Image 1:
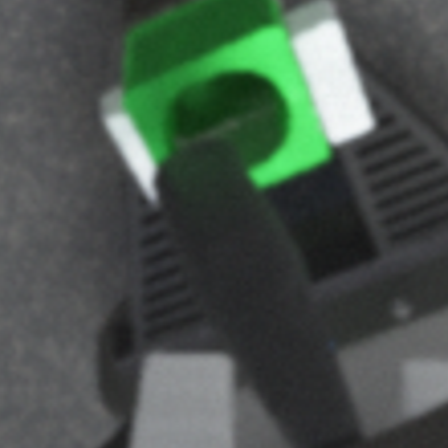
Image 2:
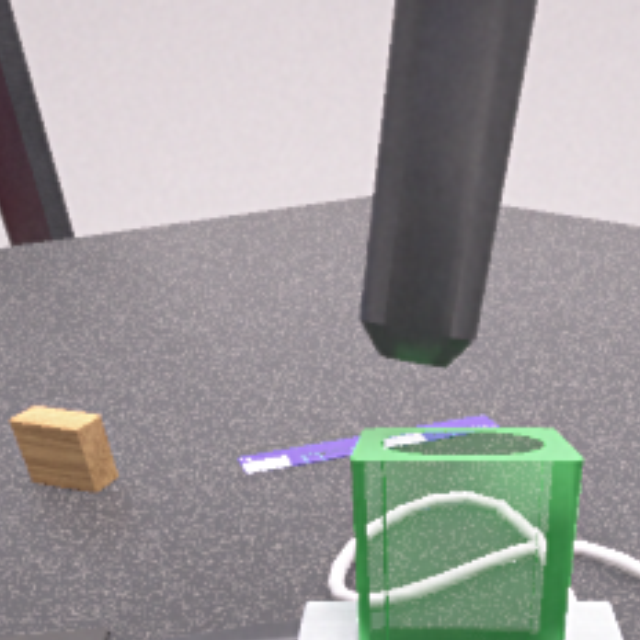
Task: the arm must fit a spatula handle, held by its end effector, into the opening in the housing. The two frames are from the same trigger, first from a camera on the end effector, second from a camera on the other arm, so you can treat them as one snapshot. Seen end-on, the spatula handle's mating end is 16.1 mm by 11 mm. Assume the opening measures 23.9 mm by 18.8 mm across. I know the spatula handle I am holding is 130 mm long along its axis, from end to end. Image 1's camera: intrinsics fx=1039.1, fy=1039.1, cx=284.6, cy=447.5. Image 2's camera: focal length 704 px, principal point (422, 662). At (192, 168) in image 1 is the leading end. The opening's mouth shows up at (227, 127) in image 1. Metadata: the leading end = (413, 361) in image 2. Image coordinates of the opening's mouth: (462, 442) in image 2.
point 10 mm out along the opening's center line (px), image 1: (230, 149)
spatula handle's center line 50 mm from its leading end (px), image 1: (255, 293)
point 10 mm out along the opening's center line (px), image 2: (464, 368)
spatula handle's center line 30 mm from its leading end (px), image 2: (452, 91)
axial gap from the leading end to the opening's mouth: 11 mm
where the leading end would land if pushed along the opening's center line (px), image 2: (413, 442)
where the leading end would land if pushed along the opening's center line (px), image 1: (191, 143)
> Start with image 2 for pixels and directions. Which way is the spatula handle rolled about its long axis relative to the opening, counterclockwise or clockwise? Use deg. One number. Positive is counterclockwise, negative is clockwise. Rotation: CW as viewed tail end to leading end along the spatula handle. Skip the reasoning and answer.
-1
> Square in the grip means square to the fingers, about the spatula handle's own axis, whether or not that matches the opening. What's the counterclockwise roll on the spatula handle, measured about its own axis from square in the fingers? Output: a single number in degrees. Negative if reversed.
23
